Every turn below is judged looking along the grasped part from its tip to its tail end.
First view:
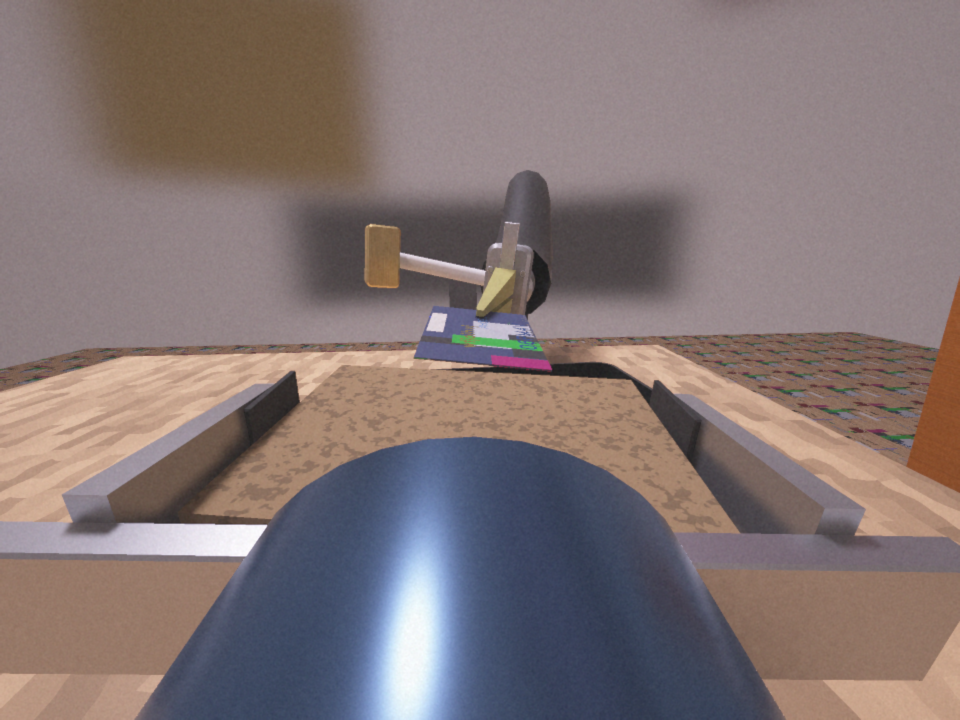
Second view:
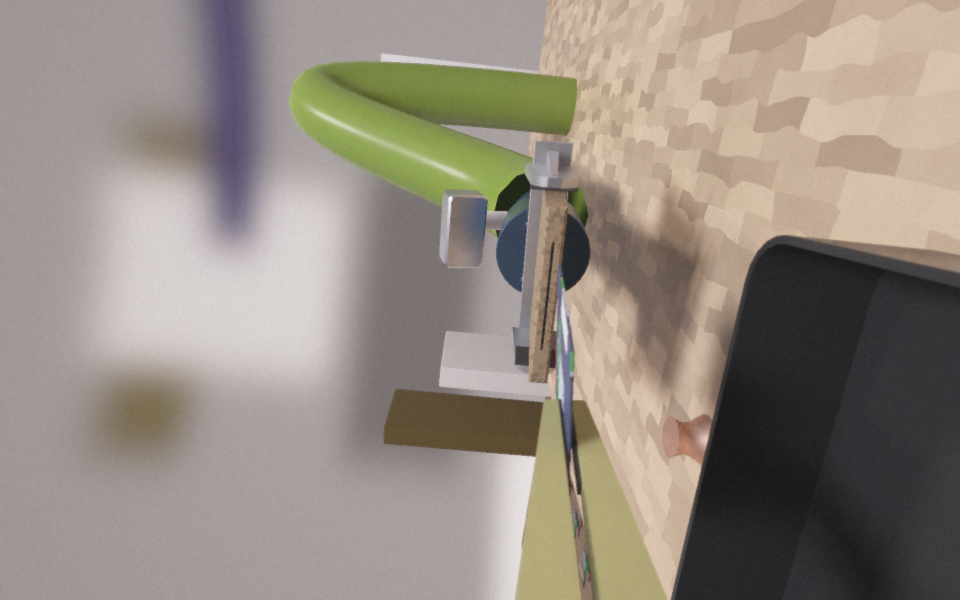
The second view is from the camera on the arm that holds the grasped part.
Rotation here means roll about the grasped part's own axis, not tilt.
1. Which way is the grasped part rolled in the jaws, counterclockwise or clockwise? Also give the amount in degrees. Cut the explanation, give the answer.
0°
